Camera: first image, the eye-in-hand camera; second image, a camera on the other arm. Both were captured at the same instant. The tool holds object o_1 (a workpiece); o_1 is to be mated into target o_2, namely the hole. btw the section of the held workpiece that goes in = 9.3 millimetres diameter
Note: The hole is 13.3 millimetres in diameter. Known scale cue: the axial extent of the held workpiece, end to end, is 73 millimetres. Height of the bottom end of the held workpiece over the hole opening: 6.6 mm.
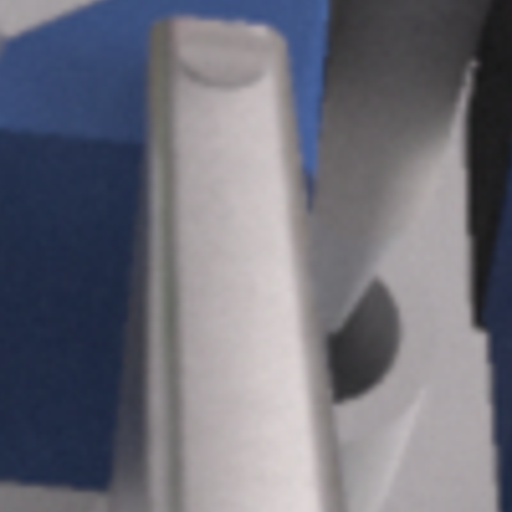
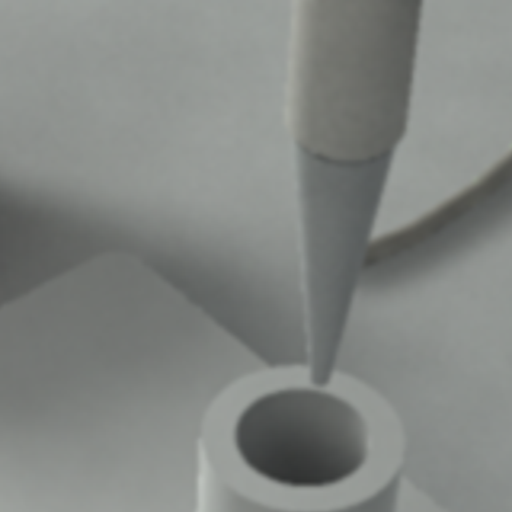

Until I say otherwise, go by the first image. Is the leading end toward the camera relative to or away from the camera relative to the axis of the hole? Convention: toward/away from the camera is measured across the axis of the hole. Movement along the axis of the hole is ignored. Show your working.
The first image: leading end at [331, 321], hole at [327, 328]
The second image: leading end at [319, 379], hole at [303, 437]
Let g be the gap along the axis, d the offset away from the first image's camera, and s the offset to the right in the first image
s ≈ 0.1 mm
In the first image it looks 0.6 mm out along the axis: 0.34 g + 0.94 d = 0.6
In the second image it looks 5.6 mm out along the axis: 0.7 g - 0.53 d + 0.48 s = 5.6
Solving: g = 6.6 mm, d = -1.8 mm
Answer: toward
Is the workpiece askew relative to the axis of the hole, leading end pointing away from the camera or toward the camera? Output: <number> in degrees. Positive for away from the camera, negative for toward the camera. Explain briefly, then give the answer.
If it were straight, the workpiece would be seen about 20° from end-on
It's seen about 20° from end-on
Its top leans 20 - 20 = 0°
Answer: 0
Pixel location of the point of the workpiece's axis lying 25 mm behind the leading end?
[358, 204]
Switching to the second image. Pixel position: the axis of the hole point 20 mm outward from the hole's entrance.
[317, 283]
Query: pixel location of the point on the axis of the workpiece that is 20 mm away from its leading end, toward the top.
[335, 219]
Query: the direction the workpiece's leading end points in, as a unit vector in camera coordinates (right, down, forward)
[-0.05, 0.63, 0.78]
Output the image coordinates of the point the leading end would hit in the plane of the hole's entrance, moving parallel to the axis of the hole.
[315, 427]
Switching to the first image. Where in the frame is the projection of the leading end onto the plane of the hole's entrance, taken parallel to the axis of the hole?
[324, 347]
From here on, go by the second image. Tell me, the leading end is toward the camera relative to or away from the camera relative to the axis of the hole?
away
